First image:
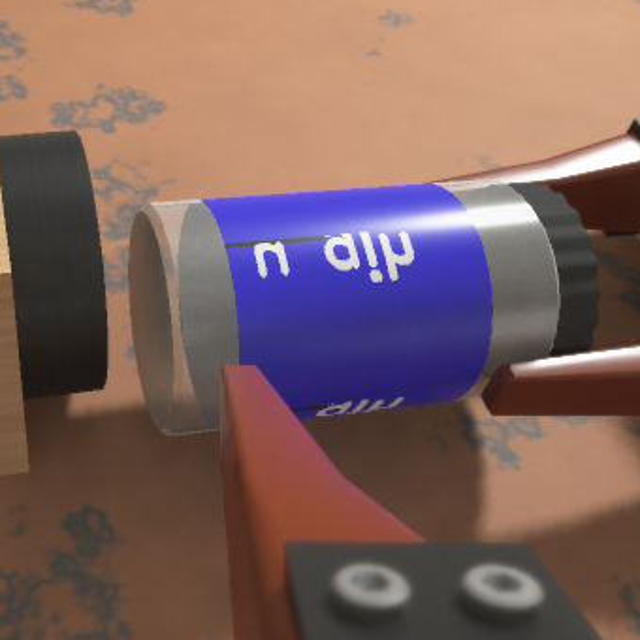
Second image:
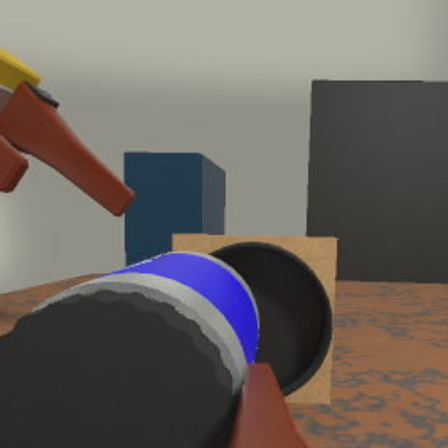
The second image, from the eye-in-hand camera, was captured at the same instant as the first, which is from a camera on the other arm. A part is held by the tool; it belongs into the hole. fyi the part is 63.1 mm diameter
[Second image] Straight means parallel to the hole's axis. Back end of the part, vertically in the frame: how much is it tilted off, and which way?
2°, down
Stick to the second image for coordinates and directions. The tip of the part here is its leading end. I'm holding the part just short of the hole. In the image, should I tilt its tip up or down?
Down
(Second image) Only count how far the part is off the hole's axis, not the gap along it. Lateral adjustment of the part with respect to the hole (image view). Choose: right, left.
Right
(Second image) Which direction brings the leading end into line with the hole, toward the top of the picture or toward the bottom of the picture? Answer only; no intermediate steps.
Down
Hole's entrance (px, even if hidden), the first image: (87, 260)
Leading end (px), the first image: (148, 320)
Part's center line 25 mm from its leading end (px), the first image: (237, 311)
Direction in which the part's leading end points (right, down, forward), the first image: [-0.97, 0.09, -0.21]
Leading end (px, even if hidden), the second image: (186, 323)
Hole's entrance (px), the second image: (250, 325)
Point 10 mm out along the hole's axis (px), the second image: (249, 329)
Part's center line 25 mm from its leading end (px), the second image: (176, 336)
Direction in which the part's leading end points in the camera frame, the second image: [0.03, -0.19, 0.98]
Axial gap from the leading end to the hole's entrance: 0.013 m
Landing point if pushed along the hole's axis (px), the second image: (191, 318)
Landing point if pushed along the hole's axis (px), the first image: (102, 325)
